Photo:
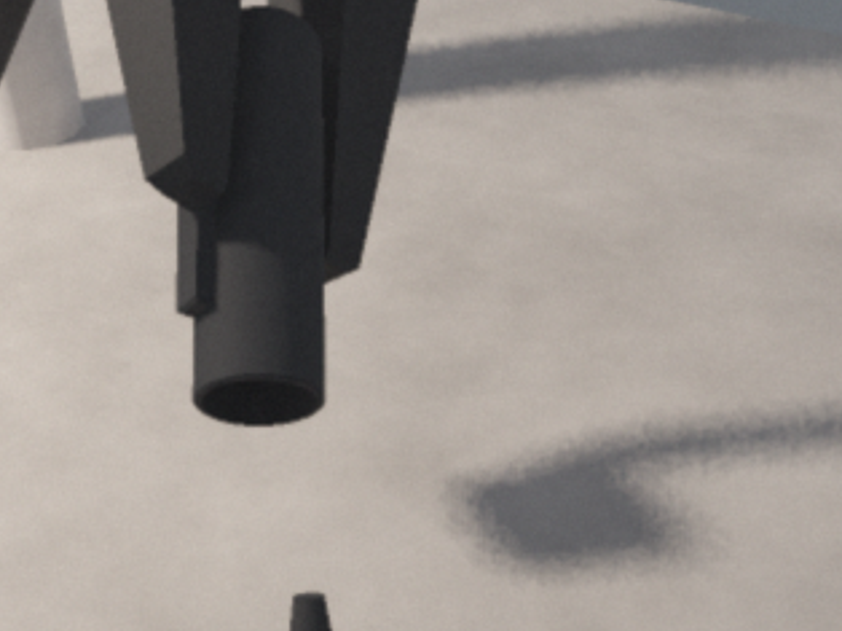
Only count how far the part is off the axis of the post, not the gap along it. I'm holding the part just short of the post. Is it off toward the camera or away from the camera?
It's off away from the camera.

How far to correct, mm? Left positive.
-4.8 mm

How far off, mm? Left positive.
4.8 mm

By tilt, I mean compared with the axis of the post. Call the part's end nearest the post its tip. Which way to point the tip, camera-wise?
Away from the camera.

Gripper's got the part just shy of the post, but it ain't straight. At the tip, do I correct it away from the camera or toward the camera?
Away

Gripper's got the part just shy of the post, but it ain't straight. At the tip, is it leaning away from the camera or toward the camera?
Toward

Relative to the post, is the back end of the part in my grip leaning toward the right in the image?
Yes

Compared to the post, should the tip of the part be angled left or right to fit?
Right.
